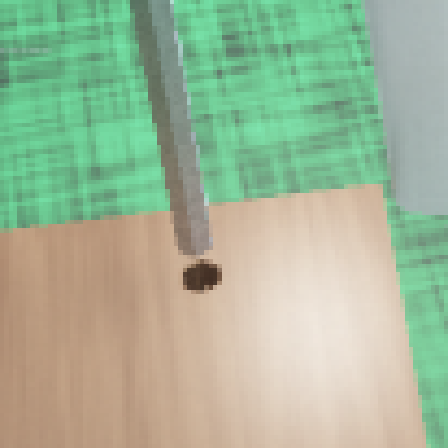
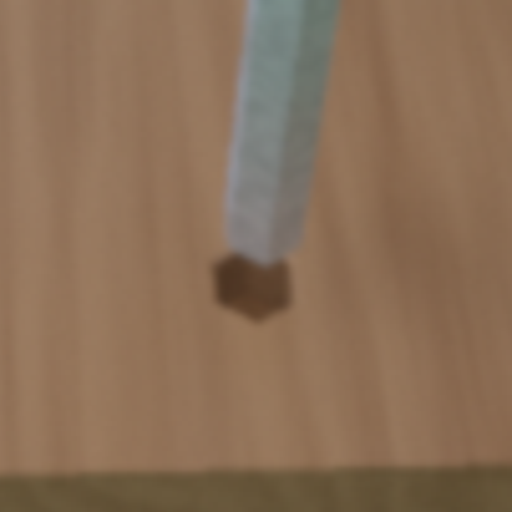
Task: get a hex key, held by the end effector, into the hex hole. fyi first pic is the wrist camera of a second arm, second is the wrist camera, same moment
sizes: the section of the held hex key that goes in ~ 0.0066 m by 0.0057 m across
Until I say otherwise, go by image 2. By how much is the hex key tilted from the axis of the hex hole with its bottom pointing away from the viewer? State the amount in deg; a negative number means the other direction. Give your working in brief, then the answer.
If it were straight, the hex key would be seen about 33° from end-on
It's seen about 31° from end-on
Its tail end leans 33 - 31 = 2° toward the viewer, so its bottom points away from the viewer
=> 2

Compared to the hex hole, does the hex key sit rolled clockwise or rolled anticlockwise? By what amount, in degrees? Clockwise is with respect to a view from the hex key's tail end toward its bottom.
Clockwise, 1°
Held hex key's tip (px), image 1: (195, 244)
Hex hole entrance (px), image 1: (201, 276)
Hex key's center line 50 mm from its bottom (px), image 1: (155, 21)
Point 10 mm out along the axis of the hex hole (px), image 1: (194, 240)
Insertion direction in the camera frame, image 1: [-0.03, 0.66, 0.75]
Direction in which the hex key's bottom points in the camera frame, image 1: [-0.02, 0.69, 0.72]
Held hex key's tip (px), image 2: (262, 230)
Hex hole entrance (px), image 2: (255, 280)
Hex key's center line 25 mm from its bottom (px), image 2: (287, 42)
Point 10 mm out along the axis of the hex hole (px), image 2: (263, 208)
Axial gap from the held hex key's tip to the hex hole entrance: 8.0 mm
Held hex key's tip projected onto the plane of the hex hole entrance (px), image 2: (255, 287)
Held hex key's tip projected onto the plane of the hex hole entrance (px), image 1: (201, 273)

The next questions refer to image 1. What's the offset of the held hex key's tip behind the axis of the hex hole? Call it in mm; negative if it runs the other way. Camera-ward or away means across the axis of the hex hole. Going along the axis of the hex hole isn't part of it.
0.6
